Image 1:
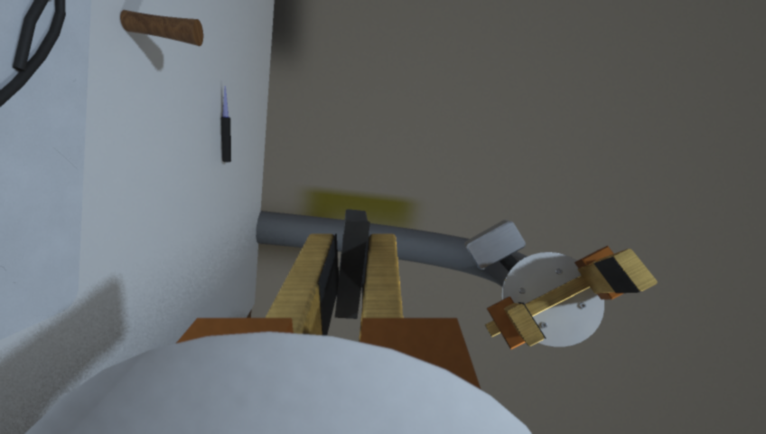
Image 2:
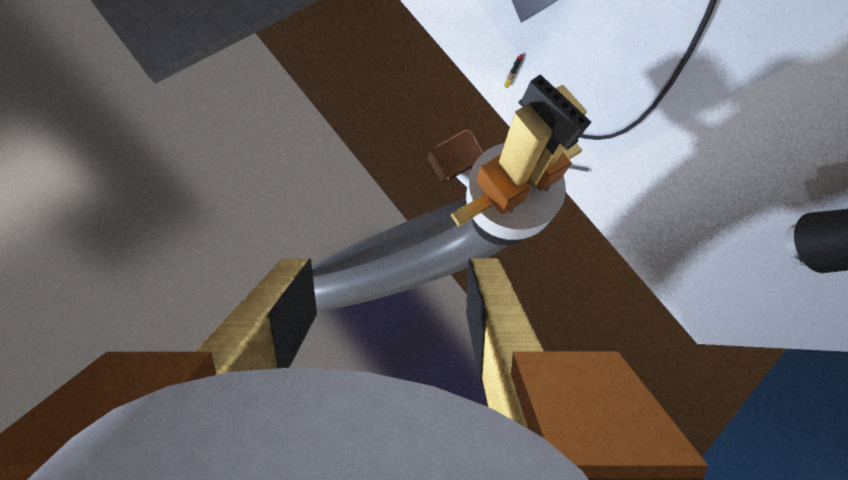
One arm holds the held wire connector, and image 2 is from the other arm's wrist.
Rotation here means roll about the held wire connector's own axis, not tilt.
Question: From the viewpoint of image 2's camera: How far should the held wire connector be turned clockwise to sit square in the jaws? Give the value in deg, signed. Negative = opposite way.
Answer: +8
